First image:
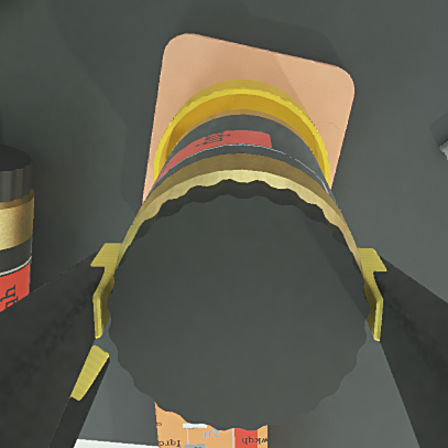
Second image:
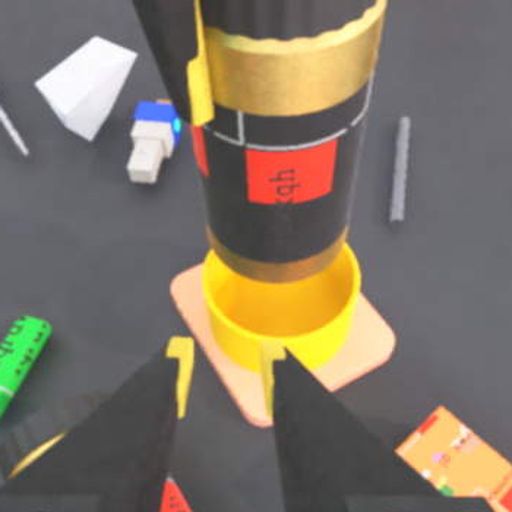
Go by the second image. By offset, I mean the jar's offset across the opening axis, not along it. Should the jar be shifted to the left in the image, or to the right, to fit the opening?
It should be shifted to the right.

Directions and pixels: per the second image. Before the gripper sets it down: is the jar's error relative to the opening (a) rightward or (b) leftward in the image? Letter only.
b

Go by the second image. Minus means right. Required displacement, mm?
-1.9 mm

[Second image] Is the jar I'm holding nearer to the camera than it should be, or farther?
It's farther than it should be.

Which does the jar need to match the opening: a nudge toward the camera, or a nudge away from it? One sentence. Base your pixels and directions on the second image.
It needs a nudge toward the camera.

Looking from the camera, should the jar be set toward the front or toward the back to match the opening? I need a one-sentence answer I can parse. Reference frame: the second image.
It should be set toward the front.
